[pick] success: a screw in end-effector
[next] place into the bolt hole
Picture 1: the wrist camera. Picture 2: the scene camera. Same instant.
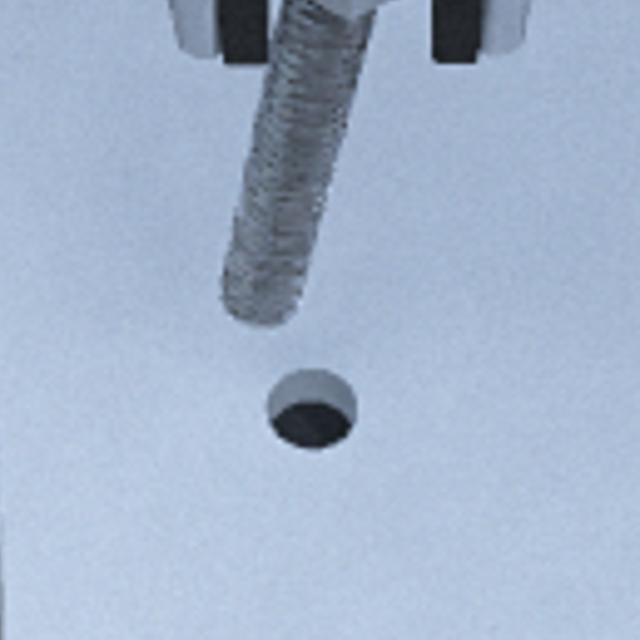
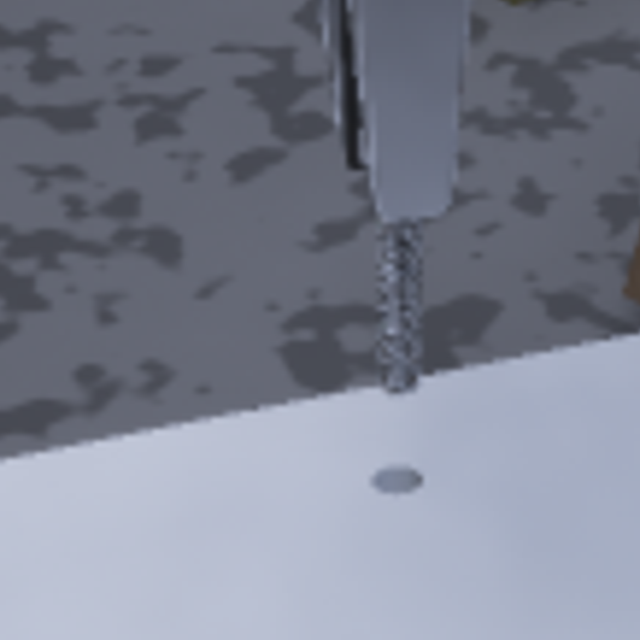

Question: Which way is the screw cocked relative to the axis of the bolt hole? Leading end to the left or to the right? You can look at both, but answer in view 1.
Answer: Left
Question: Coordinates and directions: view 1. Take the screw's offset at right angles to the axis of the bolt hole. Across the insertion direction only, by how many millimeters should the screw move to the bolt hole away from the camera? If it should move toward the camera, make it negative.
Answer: -1.2 mm
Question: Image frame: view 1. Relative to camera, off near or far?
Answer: Far
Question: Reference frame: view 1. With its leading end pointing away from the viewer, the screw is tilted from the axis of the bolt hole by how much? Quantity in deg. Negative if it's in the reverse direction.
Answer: +0.5
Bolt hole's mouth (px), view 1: [312, 408]
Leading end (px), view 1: [259, 296]
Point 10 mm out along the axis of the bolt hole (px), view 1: [315, 325]
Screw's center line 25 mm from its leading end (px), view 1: [319, 43]
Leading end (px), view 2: [398, 383]
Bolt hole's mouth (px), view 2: [397, 480]
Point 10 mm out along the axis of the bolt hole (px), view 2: [396, 408]
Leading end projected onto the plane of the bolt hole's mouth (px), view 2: [400, 462]
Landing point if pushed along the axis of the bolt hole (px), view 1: [258, 391]
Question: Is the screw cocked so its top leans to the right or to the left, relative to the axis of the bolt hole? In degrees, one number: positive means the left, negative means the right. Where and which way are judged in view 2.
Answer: -1.2
